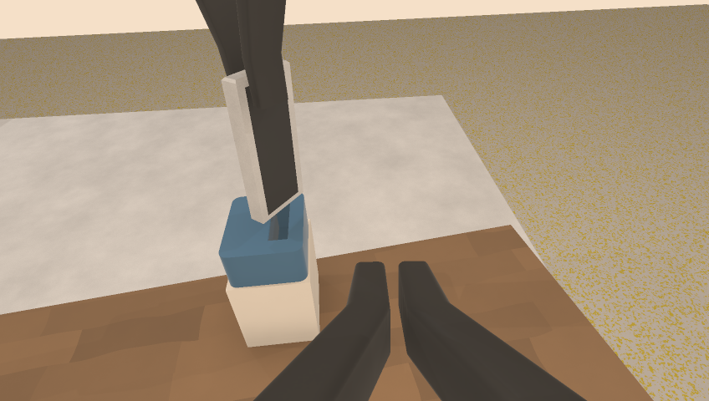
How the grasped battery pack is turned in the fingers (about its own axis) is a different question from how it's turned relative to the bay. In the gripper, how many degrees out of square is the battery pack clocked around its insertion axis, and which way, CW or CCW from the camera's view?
17.2° CCW
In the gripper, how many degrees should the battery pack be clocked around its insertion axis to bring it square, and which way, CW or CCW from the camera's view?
17.2° CW
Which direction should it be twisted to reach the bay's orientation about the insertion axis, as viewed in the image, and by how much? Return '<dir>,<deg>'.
counterclockwise,36.7
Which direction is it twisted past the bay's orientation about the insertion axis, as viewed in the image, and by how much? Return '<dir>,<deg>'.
clockwise,36.7
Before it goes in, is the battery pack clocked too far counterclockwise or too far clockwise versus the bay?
clockwise
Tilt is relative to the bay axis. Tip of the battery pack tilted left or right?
Left
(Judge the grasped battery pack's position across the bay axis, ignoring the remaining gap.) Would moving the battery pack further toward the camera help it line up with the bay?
No
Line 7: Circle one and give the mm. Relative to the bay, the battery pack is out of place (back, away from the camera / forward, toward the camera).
Forward, toward the camera, 3.6 mm
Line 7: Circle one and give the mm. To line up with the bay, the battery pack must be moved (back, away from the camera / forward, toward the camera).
Back, away from the camera, 3.6 mm
